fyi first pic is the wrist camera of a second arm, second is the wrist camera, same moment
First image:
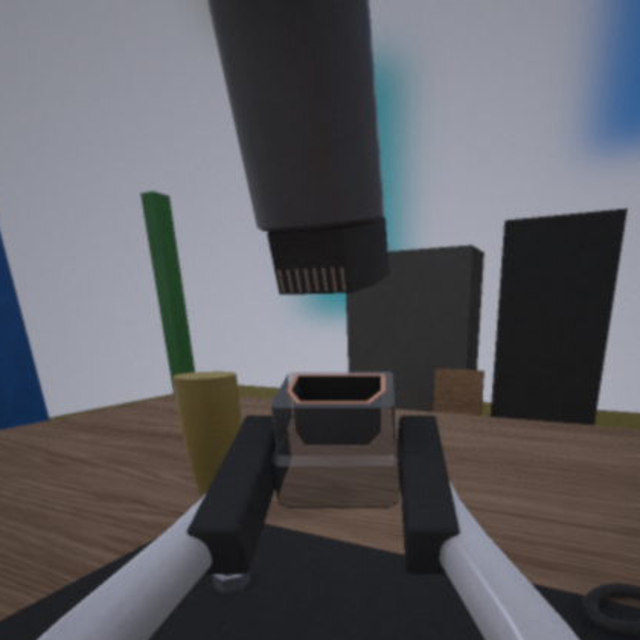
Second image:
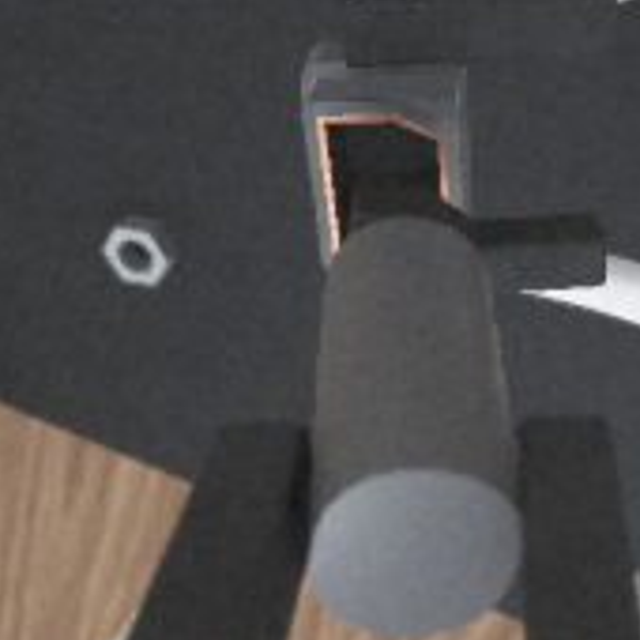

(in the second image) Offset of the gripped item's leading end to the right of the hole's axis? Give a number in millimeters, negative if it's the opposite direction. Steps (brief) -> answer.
Tip at [404, 255], hole at [387, 189]
Gap along the axis ≈ 20.7 mm
Pushed straight in, it lands at [408, 188]
Its miss has a component of 21.5 px to the right
Scale that way ≈ 7.45 px/mm
Offset = 21.5 / 7.45 = 2.9 mm
Answer: 2.9

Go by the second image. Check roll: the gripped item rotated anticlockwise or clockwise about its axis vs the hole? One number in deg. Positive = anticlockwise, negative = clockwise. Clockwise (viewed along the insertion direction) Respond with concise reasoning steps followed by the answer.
Across its tip, its midline runs from [344, 243] to [462, 266]
Matched to the hole, that would run from [343, 258] to [463, 251]
So it's rolled about 16° clockwise
Answer: -16

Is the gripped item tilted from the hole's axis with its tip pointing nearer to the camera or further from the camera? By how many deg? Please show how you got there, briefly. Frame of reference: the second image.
Tip at [404, 255]
50 mm back along its center line: [416, 556]
If it were straight, that would be at [385, 520]
The difference has a component of 34.8 px further from the camera
At about 9.02 px/mm, that's 34.8 / 9.02 = 3.9 mm
Its back end leans asin(3.9 / 50) = 4° that way, so its tip points nearer to the camera
Answer: Nearer, 4°

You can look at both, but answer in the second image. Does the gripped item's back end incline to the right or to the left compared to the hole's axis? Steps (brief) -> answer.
Tip at [404, 255]
50 mm back along its center line: [416, 556]
If it were straight, that would be at [385, 520]
The difference has a component of 34.7 px to the right
At about 11.94 px/mm, that's 34.7 / 11.94 = 2.9 mm
Its back end leans asin(2.9 / 50) = 3° that way, so its tip points to the left
Answer: Right
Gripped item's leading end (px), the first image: [330, 284]
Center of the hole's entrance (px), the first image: [336, 387]
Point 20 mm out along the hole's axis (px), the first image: [331, 286]
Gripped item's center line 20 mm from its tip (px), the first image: [310, 146]
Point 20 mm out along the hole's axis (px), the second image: [379, 254]
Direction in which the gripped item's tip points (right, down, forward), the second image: [-0.11, -0.68, 0.73]
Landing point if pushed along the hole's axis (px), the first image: [336, 393]
